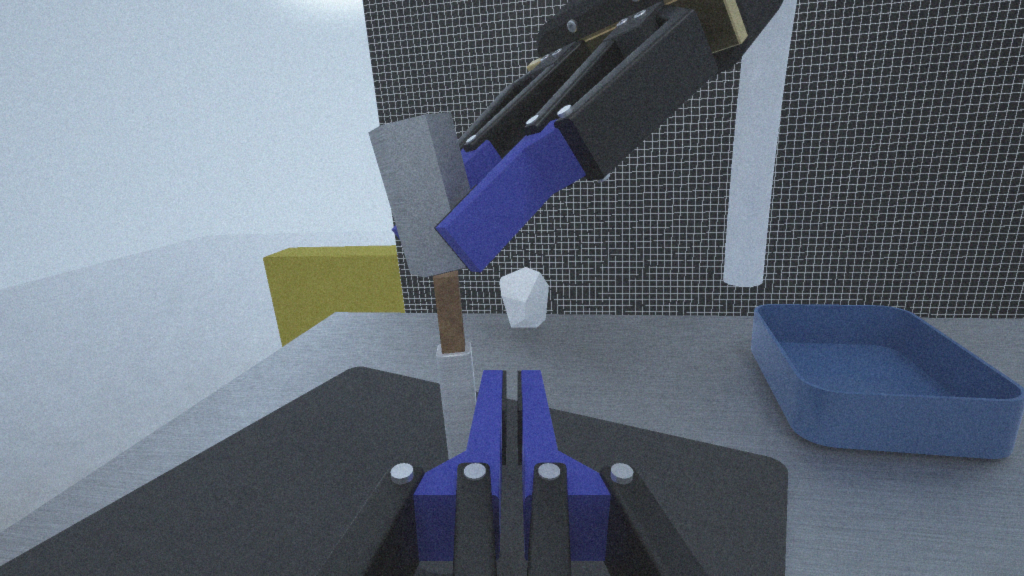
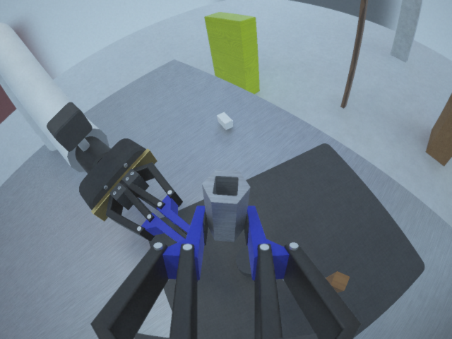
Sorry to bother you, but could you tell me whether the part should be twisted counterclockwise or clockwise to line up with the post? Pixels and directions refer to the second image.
Clockwise

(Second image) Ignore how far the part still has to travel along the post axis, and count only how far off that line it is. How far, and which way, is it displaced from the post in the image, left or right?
85.5 mm left

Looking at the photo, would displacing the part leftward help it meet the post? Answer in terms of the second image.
No

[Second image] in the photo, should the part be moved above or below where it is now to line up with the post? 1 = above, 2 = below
2

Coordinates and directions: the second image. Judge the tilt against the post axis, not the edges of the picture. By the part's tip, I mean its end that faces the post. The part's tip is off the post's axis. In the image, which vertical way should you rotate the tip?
Up

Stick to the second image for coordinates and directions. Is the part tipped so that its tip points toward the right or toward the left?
Its tip points toward the left.

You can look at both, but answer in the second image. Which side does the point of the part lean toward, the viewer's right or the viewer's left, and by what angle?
The viewer's left, 7°
